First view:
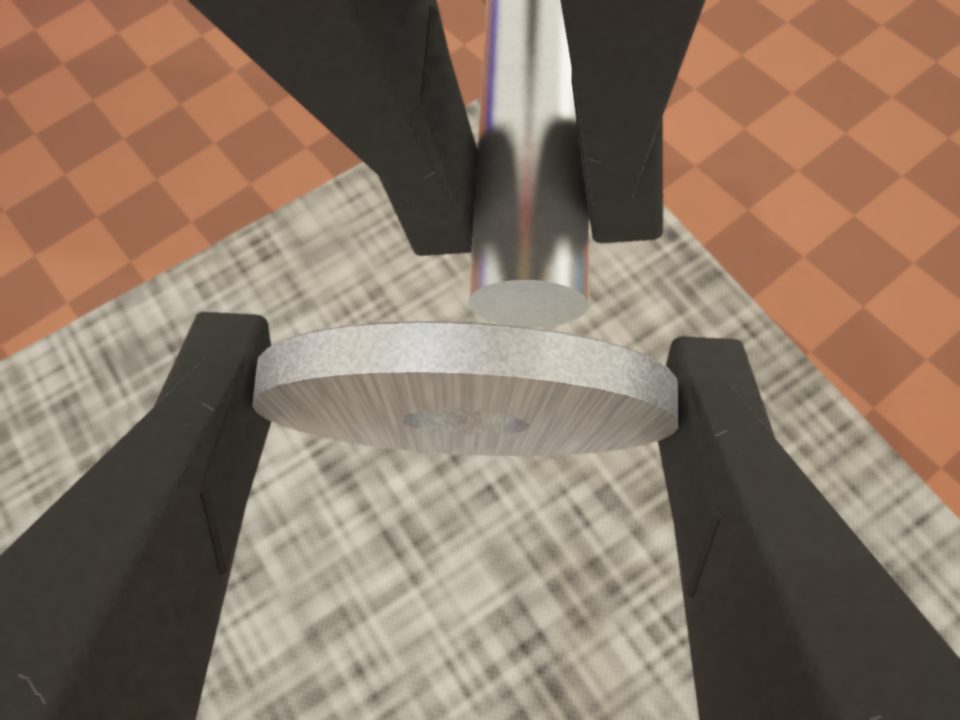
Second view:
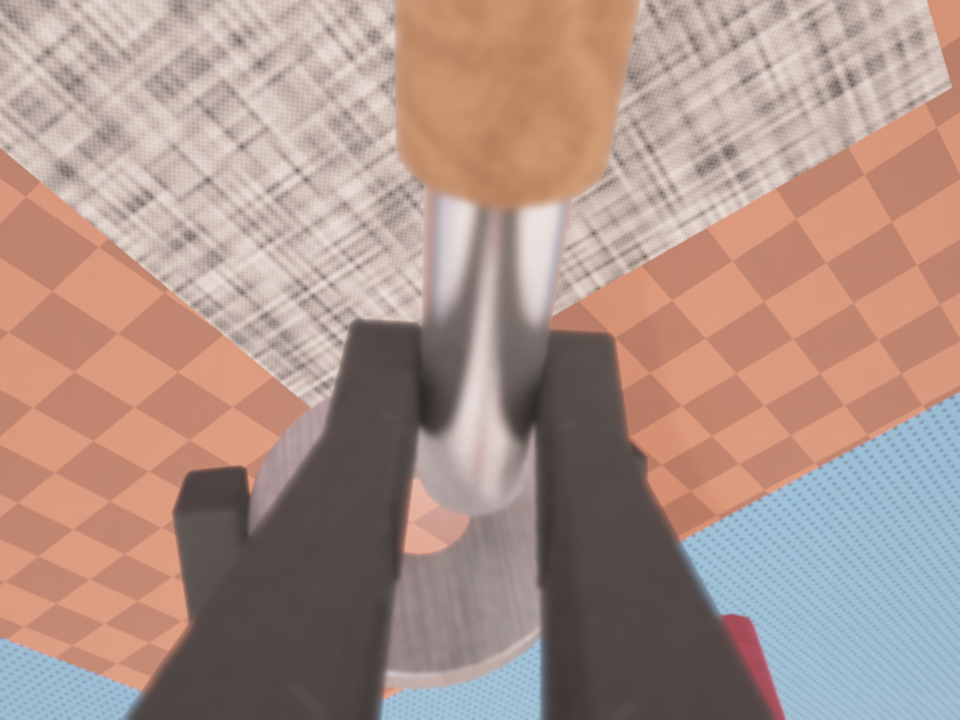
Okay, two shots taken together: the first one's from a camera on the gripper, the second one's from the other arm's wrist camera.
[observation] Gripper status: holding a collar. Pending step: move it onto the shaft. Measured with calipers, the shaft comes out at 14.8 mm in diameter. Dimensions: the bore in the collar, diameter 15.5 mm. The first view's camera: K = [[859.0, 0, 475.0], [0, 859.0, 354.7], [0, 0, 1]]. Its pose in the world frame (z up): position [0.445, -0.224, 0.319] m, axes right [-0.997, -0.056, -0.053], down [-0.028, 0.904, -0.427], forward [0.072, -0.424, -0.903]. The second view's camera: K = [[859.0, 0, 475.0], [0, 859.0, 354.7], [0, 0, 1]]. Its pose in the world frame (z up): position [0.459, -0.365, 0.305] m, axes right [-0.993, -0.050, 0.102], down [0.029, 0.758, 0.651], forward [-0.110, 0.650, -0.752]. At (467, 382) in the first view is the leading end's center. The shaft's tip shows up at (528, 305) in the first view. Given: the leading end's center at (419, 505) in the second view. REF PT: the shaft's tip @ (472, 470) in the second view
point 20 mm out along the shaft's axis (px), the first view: (523, 464)
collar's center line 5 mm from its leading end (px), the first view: (465, 423)
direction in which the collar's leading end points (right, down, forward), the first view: [0.05, -0.96, 0.26]
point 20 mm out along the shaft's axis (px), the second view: (464, 547)
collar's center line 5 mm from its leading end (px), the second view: (419, 522)
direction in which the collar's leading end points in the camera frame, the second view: [0.07, -0.64, -0.77]
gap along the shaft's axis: 9.9 mm
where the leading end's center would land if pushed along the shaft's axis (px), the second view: (420, 465)
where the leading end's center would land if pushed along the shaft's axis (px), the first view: (471, 307)
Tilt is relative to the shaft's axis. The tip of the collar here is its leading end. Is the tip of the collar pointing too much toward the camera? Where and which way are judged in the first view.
Yes
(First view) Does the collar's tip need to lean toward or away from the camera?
It needs to lean away from the camera.
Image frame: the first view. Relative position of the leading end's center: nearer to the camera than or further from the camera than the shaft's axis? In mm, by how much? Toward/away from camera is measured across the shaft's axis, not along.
further, 1.6 mm
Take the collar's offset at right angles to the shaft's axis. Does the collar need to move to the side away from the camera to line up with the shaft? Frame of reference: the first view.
No
